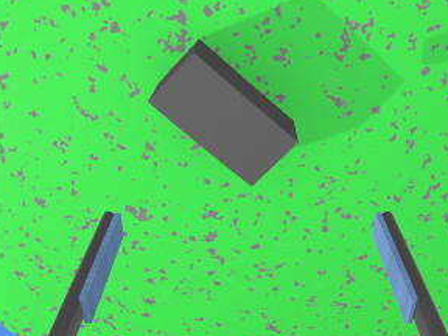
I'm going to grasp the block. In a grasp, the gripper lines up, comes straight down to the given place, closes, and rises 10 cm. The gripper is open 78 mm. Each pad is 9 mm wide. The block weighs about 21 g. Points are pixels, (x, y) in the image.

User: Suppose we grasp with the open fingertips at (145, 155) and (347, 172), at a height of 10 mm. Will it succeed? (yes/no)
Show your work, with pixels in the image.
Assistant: Way in: clear.
The fingers overlap it by 10 mm from their tips.
They only catch its edge, so the first finger pushes it aside.
Answer: no
